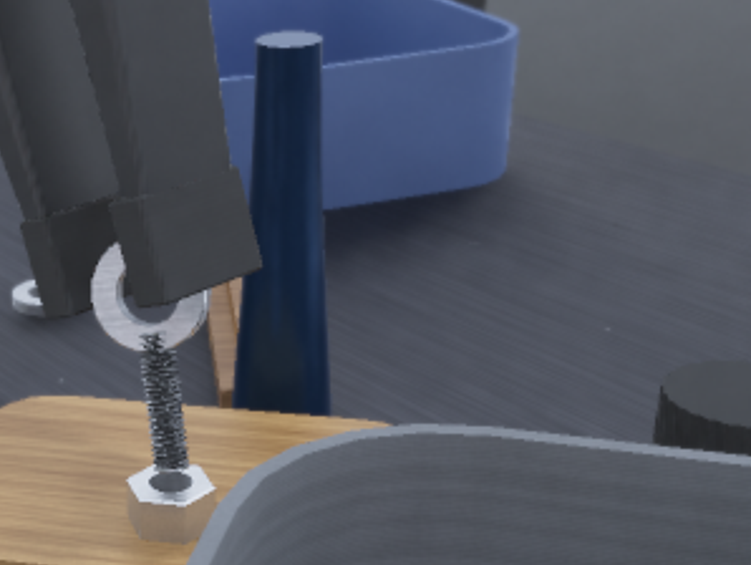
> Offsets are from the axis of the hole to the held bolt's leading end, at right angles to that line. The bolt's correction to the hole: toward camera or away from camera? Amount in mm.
Away from camera, 1.7 mm.
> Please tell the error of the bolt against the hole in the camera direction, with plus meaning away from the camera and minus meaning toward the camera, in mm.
-1.7 mm
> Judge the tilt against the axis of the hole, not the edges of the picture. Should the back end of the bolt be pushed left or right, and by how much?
Right, 6°
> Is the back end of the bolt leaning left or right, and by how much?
Left, 6°
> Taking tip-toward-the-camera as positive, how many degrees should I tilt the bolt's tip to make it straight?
-18 degrees
